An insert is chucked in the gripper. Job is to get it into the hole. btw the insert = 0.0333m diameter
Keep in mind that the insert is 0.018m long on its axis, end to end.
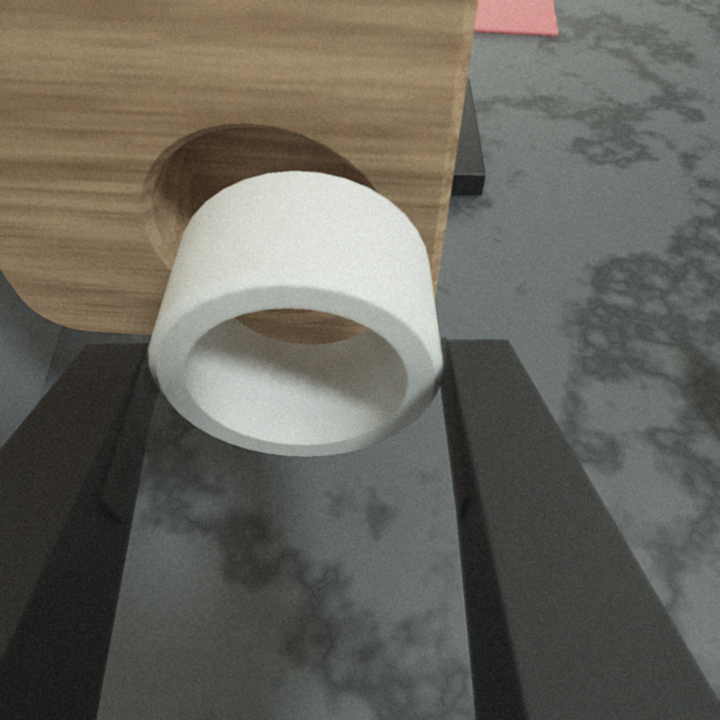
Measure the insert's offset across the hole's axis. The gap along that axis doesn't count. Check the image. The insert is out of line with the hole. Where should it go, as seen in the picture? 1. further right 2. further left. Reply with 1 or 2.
2

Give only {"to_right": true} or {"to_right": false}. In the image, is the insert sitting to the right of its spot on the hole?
{"to_right": true}

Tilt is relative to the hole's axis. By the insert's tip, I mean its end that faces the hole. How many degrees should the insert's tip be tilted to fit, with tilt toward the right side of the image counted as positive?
4.6°

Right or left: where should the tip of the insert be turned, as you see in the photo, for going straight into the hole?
right

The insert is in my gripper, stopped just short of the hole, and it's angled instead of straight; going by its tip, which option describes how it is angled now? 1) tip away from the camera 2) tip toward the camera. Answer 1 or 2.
1

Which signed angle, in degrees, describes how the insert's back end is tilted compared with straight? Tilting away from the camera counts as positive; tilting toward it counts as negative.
-4.6°

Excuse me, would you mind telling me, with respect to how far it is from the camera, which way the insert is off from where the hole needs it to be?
Too near the camera

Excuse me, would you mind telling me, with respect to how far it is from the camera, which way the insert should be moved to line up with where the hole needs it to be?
Farther from the camera

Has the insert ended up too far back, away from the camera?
No
